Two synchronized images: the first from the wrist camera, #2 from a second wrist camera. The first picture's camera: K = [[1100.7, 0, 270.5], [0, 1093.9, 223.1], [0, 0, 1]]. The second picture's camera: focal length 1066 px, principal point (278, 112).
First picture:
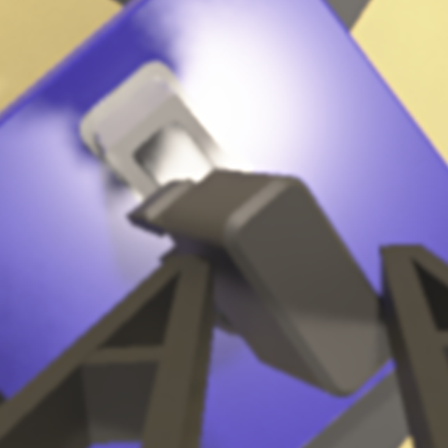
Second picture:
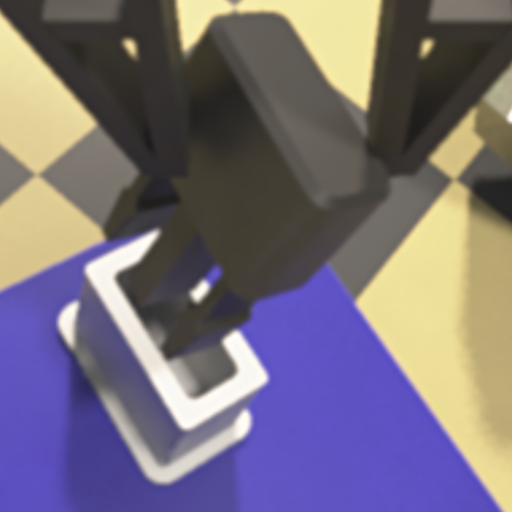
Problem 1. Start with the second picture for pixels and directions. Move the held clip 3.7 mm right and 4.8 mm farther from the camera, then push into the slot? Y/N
No. Swing the held clip's rear end 10° left and 12° closer to the camera, pivoting on its tip. Roll it 6° counterclockwise, as seen from its rear end. Then make that move, and push it straight in.
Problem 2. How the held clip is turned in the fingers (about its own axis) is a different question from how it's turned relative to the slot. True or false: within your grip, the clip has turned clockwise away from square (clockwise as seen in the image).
False
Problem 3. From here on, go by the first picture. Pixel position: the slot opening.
(196, 188)
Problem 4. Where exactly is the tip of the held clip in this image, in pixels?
(187, 251)
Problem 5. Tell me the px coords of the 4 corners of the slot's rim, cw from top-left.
(128, 154), (173, 116), (261, 219), (218, 256)
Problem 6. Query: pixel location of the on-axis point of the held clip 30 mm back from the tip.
(294, 282)
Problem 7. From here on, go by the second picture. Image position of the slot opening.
(175, 323)
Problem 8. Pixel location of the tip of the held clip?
(159, 286)
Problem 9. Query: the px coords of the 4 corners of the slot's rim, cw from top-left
(109, 274), (162, 247), (243, 372), (190, 404)
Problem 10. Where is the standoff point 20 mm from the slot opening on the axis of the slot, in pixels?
(204, 259)
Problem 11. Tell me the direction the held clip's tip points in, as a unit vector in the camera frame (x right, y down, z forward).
[-0.46, 0.61, 0.64]
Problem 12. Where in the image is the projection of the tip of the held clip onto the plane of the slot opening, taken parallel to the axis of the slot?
(137, 343)
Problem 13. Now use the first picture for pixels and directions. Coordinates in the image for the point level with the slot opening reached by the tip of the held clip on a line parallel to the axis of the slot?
(164, 214)
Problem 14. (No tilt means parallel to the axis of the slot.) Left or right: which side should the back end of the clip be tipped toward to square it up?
Left
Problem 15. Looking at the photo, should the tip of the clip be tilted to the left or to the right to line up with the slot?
To the right.
